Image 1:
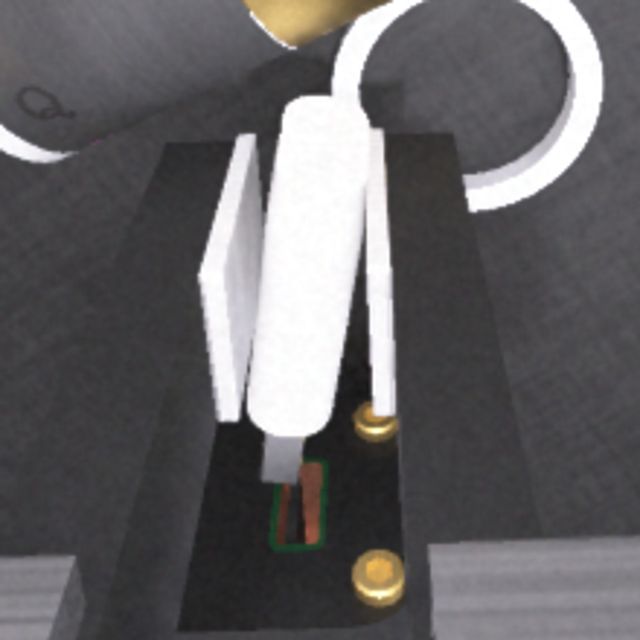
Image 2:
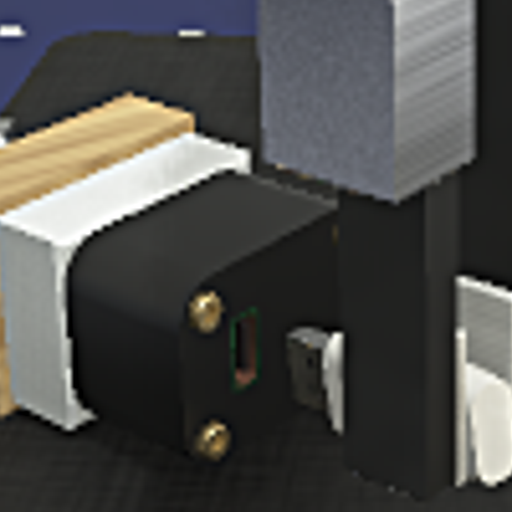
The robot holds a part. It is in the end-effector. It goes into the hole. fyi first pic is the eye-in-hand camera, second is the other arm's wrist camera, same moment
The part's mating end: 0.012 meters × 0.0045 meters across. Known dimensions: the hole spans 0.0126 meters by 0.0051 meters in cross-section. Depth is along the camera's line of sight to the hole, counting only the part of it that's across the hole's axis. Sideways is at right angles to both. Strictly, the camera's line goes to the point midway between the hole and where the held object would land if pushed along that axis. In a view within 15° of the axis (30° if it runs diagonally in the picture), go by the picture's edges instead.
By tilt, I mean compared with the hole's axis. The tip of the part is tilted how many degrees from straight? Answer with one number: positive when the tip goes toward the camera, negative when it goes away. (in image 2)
-13°
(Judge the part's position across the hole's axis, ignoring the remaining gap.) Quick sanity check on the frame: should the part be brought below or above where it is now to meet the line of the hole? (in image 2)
Below
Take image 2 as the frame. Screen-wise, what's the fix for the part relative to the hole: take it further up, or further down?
Take it further down on the screen.
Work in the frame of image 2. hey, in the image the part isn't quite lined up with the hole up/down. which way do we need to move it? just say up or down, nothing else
down
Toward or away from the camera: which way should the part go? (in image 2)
Toward the camera
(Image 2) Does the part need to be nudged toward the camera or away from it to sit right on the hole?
Toward it
